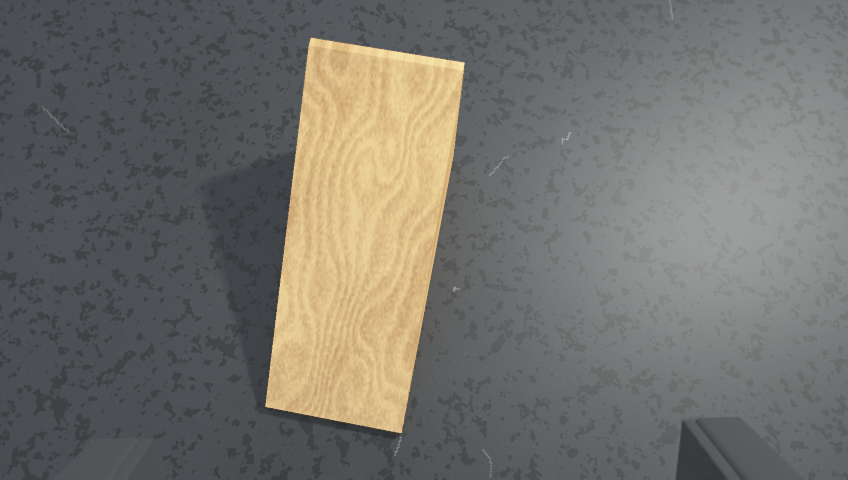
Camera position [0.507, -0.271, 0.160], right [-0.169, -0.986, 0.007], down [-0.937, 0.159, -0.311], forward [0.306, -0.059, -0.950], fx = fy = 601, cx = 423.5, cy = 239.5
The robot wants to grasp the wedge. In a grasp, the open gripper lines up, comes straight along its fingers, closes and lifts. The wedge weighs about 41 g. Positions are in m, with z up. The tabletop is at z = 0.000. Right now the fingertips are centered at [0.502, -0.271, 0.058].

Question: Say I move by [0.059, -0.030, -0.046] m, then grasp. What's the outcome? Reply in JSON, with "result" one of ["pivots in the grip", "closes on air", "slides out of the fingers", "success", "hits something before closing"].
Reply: {"result": "hits something before closing"}

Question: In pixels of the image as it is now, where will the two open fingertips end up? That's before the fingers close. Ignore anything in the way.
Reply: [339, 210] and [646, 201]

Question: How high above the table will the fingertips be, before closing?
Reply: 0.012 m
